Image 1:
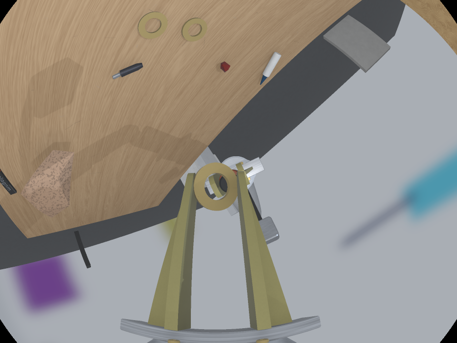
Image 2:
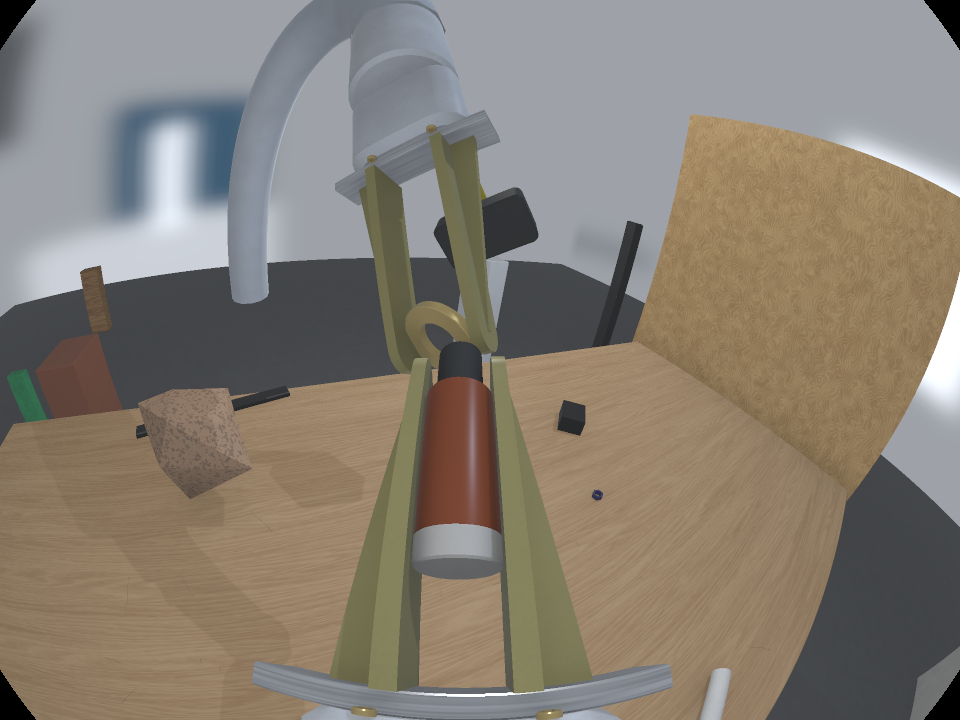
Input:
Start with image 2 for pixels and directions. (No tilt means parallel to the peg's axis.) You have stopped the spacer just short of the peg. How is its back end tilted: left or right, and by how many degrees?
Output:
Right, 31°
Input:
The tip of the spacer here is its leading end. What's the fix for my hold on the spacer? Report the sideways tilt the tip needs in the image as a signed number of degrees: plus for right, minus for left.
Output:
31°
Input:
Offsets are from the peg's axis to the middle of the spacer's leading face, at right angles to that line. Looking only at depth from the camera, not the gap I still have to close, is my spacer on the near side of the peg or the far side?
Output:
It's on the far side.
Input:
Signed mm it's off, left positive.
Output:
9 mm
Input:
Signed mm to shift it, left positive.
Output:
-9 mm
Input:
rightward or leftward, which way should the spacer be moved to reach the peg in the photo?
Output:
rightward
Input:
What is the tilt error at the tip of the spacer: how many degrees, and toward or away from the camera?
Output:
9° away from the camera
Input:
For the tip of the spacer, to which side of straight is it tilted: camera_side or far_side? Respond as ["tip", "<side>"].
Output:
["tip", "far_side"]
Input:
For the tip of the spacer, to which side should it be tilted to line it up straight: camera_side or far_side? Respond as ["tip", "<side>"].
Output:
["tip", "camera_side"]
